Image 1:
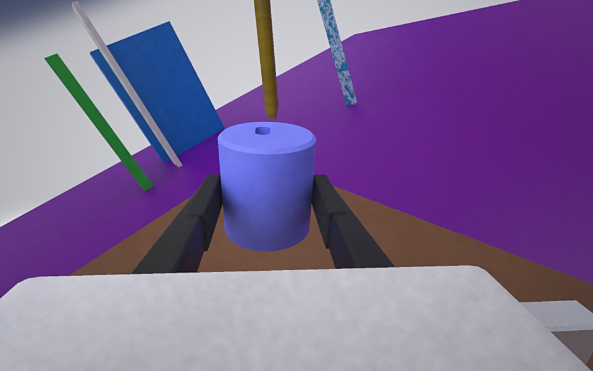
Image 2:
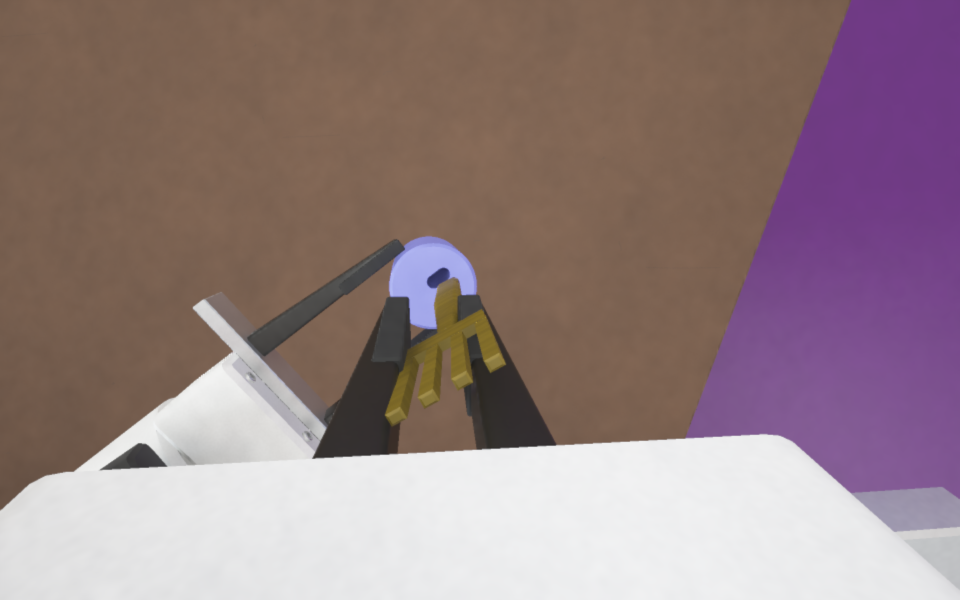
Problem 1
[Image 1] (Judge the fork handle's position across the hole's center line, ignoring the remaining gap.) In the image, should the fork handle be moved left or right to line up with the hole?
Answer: Left

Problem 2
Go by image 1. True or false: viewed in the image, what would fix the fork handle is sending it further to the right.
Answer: False

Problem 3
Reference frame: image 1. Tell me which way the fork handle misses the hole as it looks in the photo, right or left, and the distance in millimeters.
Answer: Right, 4 millimeters

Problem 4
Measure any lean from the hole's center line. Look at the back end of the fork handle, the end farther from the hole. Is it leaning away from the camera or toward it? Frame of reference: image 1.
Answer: Toward it

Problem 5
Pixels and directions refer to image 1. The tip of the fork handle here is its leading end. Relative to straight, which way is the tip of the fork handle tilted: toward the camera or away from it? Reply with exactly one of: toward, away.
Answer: away

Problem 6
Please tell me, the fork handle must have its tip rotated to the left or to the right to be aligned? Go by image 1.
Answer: To the left.

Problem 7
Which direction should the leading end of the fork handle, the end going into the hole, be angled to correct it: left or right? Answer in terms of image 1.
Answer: left

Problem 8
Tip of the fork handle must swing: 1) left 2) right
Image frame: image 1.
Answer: 1

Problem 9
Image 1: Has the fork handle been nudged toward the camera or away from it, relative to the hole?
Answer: Away from it

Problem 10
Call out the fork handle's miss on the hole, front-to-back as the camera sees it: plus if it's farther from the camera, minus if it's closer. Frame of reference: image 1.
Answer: +2 mm

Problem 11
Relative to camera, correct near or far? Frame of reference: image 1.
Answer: Near
